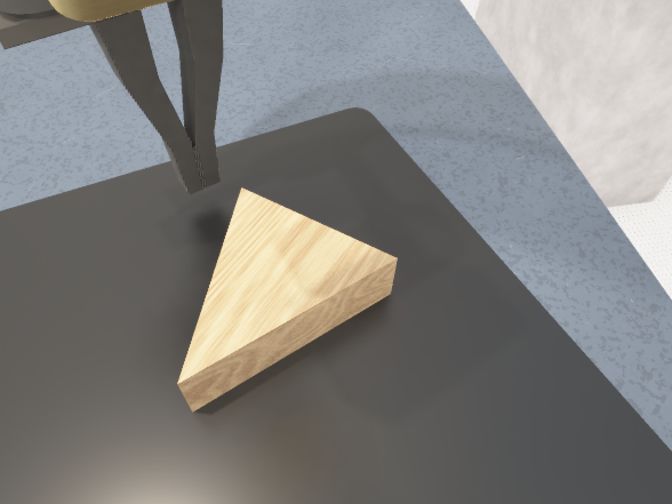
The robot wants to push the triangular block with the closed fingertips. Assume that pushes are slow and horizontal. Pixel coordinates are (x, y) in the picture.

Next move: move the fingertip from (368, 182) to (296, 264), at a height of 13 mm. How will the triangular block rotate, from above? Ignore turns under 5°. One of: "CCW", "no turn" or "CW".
no turn
